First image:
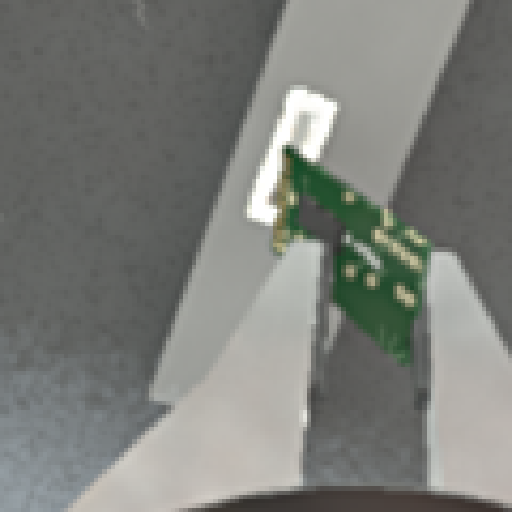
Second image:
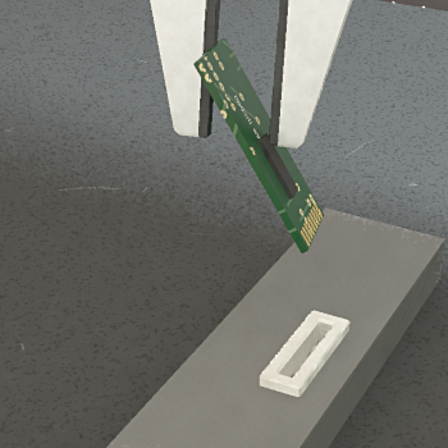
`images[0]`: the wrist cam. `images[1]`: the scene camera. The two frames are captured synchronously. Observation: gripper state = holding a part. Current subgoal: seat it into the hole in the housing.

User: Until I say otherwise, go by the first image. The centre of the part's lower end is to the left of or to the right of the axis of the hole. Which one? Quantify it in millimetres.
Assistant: 0 mm

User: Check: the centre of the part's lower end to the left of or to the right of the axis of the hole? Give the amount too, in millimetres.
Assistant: 0 mm

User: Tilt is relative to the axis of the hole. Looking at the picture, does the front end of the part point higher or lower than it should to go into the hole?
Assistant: higher

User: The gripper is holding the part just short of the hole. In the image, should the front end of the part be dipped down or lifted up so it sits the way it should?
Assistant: down

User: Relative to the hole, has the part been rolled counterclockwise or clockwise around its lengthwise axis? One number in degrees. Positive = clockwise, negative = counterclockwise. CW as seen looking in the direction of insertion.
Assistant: -16

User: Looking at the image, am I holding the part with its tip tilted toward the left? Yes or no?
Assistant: Yes
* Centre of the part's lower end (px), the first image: [279, 197]
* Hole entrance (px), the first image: [290, 161]
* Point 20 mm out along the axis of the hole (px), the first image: [284, 181]
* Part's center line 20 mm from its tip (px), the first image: [336, 242]
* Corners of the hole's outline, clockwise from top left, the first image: [300, 108], [316, 114], [280, 212], [264, 206]
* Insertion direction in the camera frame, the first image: [-0.01, -0.28, 0.96]
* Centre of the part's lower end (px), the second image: [313, 234]
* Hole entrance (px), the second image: [306, 346]
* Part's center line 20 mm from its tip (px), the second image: [266, 151]
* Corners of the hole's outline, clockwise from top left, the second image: [319, 319], [333, 323], [292, 376], [277, 371]
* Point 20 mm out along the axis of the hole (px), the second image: [309, 270]
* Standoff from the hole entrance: 29 mm
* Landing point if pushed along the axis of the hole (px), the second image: [308, 344]
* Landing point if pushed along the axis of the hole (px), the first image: [288, 166]
